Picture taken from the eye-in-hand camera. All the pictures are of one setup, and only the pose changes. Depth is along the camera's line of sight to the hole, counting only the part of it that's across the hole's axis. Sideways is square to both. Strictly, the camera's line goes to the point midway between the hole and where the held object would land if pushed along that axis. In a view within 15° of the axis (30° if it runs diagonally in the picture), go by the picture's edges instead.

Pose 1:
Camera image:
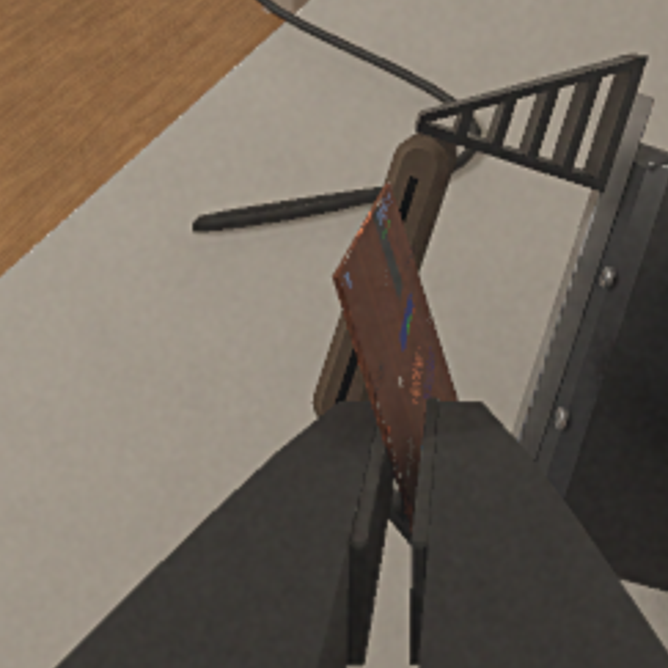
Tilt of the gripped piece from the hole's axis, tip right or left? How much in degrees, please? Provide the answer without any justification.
Left, 3 degrees

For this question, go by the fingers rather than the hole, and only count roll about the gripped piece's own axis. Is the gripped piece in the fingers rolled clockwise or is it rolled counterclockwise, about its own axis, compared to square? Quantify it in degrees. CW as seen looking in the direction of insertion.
Counterclockwise, 18 degrees

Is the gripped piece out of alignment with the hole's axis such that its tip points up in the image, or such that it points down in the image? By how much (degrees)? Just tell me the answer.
Up, 1 degree

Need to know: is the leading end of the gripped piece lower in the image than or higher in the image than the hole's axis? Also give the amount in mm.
Higher, 1.4 mm

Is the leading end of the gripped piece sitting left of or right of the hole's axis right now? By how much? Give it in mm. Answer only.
Right, 13.1 mm
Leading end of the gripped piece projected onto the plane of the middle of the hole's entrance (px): [433, 288]

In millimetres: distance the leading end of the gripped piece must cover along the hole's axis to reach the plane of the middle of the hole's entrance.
Can't tell exactly when looking along the axis: roughly 0 to 23 mm. A look from the side would settle it.

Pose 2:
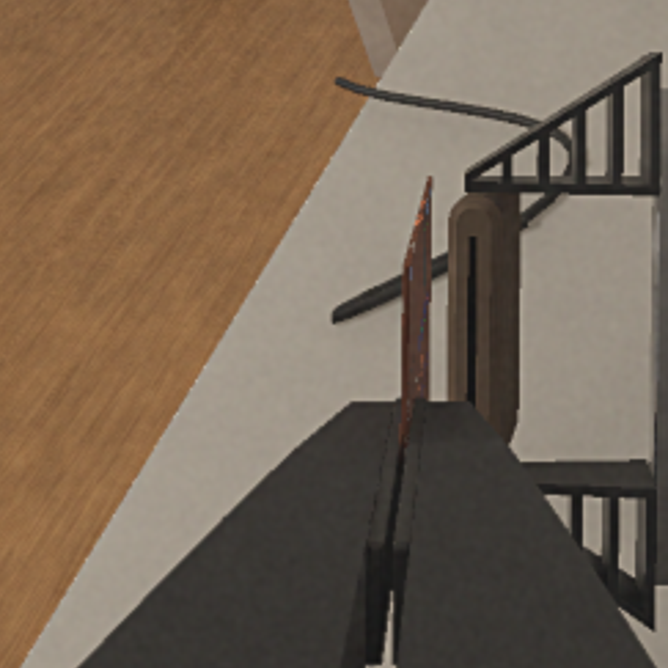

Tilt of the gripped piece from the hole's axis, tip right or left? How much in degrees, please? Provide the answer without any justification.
Left, 11 degrees

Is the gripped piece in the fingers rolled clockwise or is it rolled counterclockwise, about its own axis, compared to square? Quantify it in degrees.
0 degrees

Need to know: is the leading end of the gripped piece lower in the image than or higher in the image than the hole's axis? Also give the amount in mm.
Higher, 17.8 mm

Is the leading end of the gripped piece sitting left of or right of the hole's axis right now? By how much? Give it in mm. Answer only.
Left, 4.7 mm
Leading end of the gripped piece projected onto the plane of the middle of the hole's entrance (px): [451, 278]
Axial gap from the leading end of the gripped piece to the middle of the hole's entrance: 24.7 mm

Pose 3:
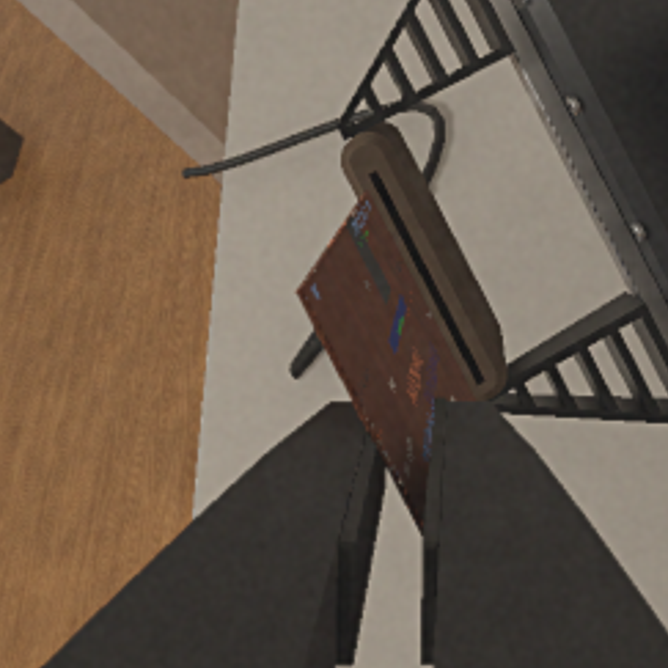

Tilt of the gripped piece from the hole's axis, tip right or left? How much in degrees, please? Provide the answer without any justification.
0 degrees

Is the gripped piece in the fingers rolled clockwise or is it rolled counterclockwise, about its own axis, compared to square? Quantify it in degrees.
Counterclockwise, 28 degrees

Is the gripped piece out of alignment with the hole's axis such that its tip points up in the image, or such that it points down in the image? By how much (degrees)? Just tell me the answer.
0 degrees

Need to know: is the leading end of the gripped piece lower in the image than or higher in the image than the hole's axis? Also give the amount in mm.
Lower, 0.3 mm

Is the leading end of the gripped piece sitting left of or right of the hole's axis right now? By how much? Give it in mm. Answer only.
Right, 0.5 mm
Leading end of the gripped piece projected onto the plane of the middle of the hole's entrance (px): [429, 279]

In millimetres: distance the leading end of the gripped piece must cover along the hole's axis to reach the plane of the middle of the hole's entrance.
Can't tell exactly when looking along the axis: roughly 5 to 30 mm. A look from the side would settle it.

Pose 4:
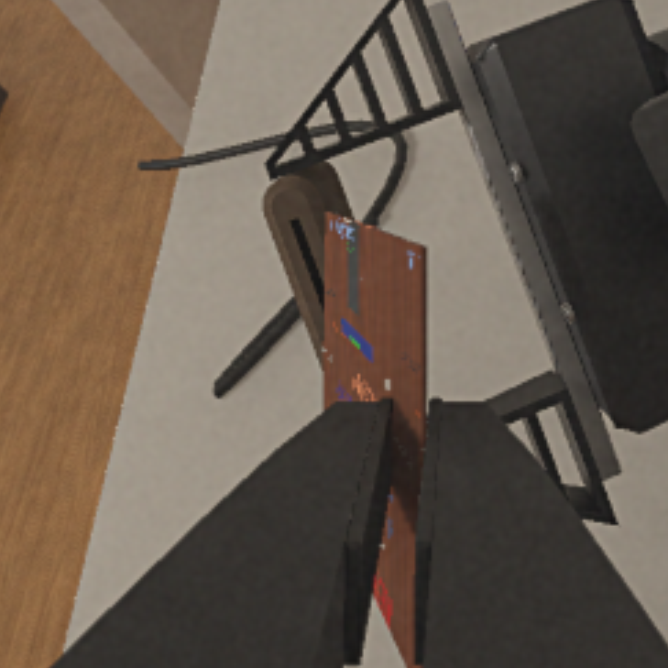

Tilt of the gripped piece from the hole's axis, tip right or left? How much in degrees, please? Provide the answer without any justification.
Left, 12 degrees

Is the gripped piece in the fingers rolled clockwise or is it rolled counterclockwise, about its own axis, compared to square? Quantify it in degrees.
Counterclockwise, 1 degree

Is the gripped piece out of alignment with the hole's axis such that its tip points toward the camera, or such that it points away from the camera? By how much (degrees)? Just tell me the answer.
Away, 12 degrees

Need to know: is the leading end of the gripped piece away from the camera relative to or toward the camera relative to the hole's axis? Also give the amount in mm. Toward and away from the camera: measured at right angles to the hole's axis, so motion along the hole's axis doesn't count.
Toward, 1.9 mm

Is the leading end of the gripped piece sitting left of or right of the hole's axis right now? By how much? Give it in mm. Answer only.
Left, 1.8 mm
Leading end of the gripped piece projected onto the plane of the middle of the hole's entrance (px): [334, 326]
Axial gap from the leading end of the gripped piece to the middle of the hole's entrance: 13.4 mm

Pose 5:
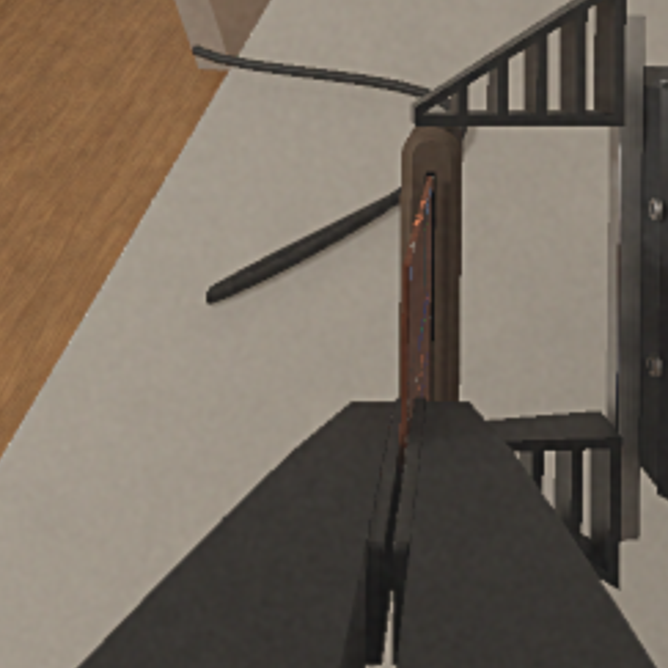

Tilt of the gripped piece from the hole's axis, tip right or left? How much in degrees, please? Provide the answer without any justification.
0 degrees

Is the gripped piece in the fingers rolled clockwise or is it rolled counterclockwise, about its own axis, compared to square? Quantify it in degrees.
0 degrees

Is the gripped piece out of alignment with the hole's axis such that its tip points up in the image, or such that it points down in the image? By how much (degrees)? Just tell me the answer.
0 degrees

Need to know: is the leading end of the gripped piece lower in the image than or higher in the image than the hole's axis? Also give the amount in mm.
0.0 mm

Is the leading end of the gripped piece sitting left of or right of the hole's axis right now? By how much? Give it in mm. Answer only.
0.0 mm
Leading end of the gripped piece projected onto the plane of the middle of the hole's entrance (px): [428, 303]

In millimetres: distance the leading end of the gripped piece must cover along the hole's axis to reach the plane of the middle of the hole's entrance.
Can't tell exactly when looking along the axis: roughly 0 to 8 mm. A look from the side would settle it.

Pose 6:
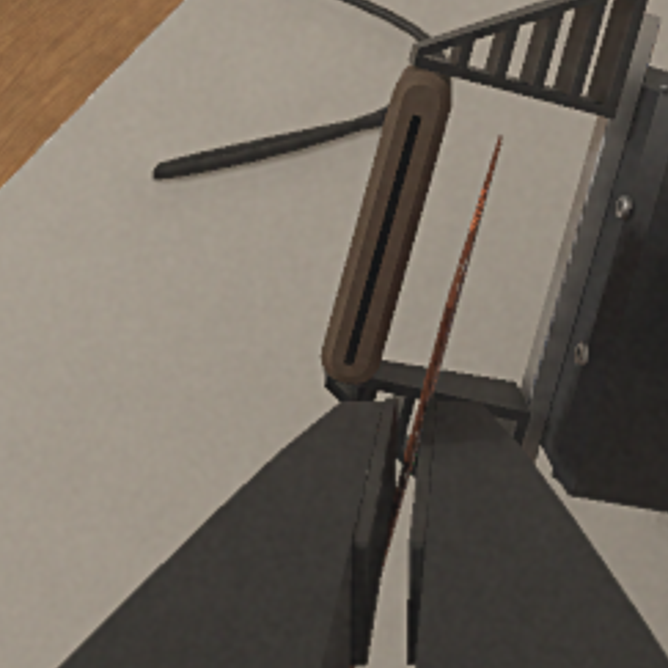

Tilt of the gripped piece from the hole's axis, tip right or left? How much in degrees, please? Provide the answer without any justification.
Right, 7 degrees

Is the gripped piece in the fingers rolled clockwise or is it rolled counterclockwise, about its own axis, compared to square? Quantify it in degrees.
Clockwise, 14 degrees

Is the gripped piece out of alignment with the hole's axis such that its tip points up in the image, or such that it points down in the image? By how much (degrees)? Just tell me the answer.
Up, 5 degrees

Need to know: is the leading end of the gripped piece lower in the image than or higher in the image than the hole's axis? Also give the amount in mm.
Lower, 2.5 mm

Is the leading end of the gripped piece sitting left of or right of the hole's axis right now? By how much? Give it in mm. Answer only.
Right, 18.1 mm
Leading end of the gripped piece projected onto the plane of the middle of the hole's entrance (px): [468, 251]

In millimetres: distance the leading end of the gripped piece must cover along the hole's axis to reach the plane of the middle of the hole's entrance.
Can't tell exactly when looking along the axis: roughly 0 to 11 mm. A look from the side would settle it.

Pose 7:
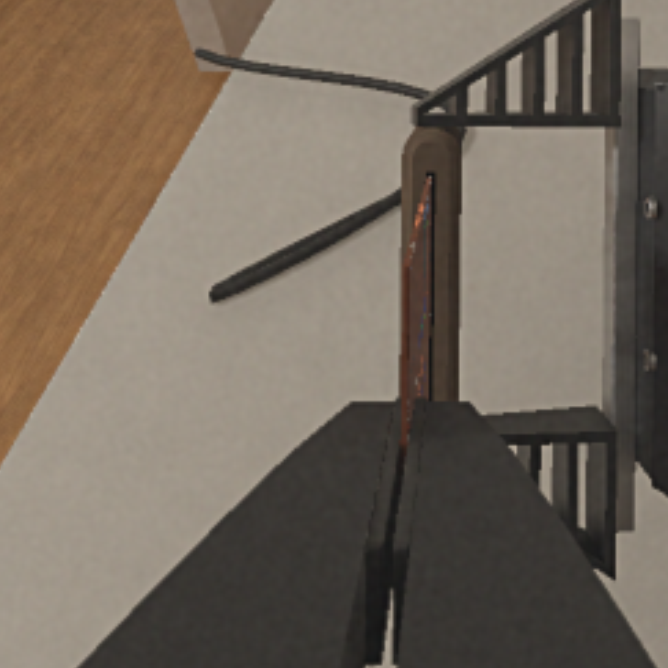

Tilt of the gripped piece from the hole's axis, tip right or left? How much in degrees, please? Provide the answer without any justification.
0 degrees

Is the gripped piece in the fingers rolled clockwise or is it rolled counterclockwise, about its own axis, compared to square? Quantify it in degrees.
0 degrees

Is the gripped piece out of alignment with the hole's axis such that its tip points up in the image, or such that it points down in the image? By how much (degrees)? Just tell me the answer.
0 degrees

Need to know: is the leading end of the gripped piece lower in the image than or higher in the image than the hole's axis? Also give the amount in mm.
Higher, 0.4 mm

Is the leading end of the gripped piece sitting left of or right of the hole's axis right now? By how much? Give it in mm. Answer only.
0.0 mm
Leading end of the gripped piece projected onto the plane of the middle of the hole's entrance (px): [428, 298]

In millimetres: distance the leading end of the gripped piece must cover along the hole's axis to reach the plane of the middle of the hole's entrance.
Can't tell exactly when looking along the axis: roughly 0 to 13 mm. A look from the side would settle it.

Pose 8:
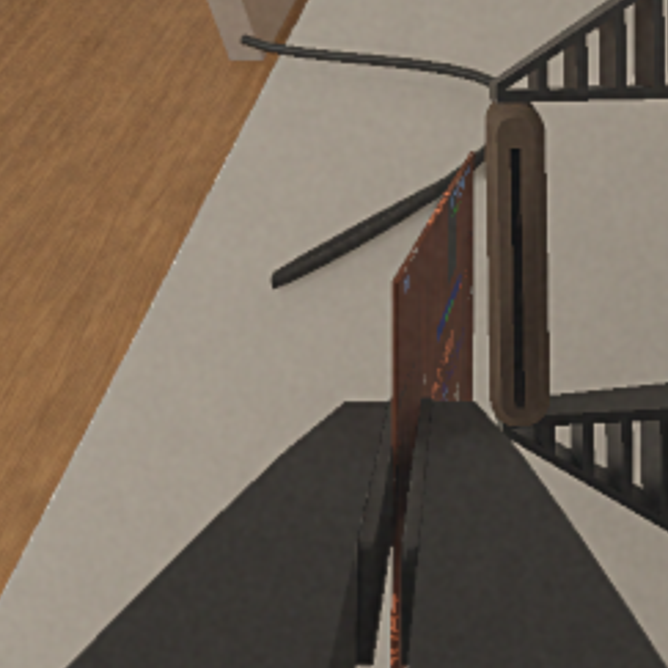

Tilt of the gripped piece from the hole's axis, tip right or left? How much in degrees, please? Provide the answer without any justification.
Right, 6 degrees

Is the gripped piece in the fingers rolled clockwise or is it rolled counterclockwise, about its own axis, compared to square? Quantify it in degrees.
0 degrees

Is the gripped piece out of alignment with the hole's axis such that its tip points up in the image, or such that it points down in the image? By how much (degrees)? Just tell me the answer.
Up, 4 degrees

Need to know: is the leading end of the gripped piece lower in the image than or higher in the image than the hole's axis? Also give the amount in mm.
Higher, 0.9 mm

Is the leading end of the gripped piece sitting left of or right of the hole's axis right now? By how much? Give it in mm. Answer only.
Left, 9.7 mm
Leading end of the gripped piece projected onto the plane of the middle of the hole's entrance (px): [472, 274]

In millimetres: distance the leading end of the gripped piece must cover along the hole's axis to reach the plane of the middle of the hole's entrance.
Can't tell exactly when looking along the axis: roughly 0 to 10 mm. A look from the side would settle it.
